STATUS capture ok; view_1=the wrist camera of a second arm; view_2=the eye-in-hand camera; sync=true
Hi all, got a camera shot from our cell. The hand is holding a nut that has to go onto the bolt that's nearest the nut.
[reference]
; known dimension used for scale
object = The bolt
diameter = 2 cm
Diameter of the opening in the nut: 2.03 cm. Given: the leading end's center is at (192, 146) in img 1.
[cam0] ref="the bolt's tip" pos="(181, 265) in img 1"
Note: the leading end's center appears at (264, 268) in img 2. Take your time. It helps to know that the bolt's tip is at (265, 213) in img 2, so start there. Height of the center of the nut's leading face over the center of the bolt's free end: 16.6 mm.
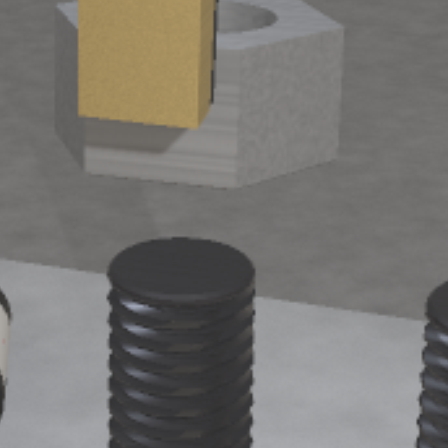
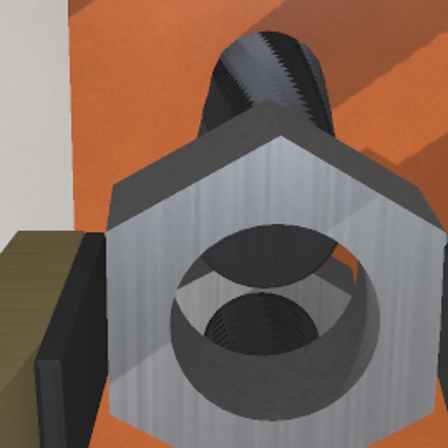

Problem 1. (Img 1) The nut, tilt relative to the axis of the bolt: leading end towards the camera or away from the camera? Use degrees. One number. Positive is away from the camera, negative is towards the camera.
-4
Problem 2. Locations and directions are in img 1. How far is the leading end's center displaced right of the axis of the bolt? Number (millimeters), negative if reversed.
1
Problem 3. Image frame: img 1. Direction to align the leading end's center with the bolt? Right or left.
Left
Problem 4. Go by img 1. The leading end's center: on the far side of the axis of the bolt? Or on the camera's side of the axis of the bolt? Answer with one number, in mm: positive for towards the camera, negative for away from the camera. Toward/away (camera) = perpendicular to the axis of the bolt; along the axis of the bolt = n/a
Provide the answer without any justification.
0
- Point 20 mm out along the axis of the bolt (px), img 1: (182, 121)
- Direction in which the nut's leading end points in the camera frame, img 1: [-0.01, 0.96, 0.29]
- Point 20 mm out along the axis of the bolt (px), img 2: (264, 267)
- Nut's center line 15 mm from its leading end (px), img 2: (274, 318)
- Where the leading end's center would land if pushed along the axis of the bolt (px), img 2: (265, 224)
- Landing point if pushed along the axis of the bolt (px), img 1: (191, 266)
